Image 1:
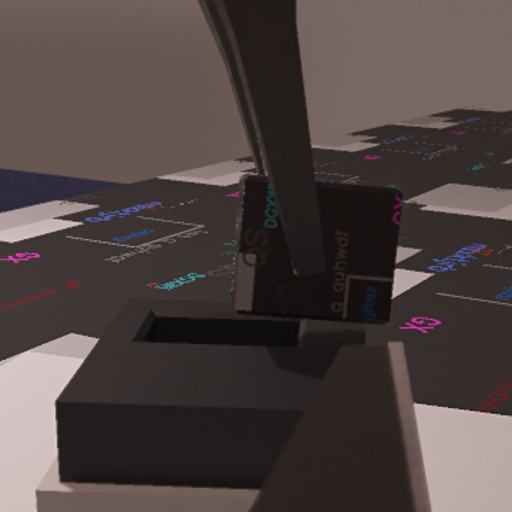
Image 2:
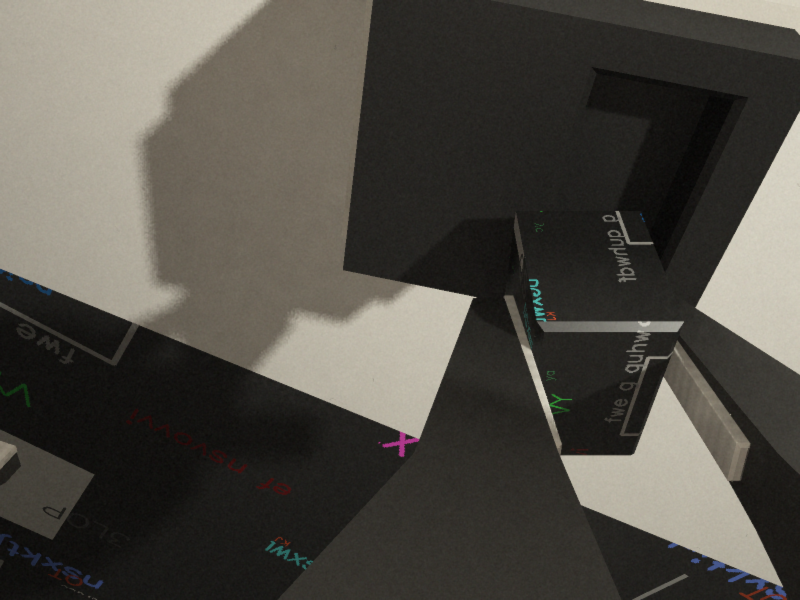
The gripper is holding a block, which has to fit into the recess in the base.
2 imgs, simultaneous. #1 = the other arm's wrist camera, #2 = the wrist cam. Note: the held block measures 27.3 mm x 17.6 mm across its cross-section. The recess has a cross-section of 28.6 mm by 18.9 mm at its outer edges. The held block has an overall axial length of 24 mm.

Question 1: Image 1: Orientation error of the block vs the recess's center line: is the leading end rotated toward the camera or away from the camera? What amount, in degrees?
9 deg toward
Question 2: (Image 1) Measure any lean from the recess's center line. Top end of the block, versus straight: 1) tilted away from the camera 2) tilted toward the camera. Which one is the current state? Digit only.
1
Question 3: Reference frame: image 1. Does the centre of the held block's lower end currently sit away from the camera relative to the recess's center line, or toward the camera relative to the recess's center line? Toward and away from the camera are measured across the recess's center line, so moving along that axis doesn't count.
toward
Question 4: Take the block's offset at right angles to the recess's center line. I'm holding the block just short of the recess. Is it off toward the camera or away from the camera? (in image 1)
It's off toward the camera.
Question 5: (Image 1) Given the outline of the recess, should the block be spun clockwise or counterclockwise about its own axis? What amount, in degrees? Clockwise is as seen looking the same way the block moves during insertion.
8 deg clockwise
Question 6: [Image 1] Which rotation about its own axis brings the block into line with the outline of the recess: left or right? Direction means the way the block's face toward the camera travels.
left
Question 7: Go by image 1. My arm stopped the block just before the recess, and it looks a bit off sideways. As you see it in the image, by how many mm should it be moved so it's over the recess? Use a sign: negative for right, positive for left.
+15.4 mm
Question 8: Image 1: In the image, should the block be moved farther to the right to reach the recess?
No
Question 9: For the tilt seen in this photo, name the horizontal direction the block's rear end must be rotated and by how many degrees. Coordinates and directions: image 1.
Left, 4°
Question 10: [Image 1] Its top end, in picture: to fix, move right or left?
left
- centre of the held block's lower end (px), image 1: [306, 313]
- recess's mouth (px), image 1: [223, 327]
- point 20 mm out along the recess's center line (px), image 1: [223, 222]
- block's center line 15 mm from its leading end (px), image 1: [314, 230]
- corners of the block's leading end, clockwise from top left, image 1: [234, 301], [368, 312], [383, 325], [238, 314]
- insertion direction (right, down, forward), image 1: [-0.03, 0.95, 0.31]
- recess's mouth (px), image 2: [630, 182]
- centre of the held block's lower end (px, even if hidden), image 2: [562, 278]
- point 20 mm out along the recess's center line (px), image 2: [646, 260]
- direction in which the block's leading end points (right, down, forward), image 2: [0.00, -0.69, 0.73]
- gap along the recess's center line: 5.0 mm
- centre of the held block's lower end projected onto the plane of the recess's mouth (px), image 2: [561, 259]
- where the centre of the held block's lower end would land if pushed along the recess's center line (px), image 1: [305, 339]
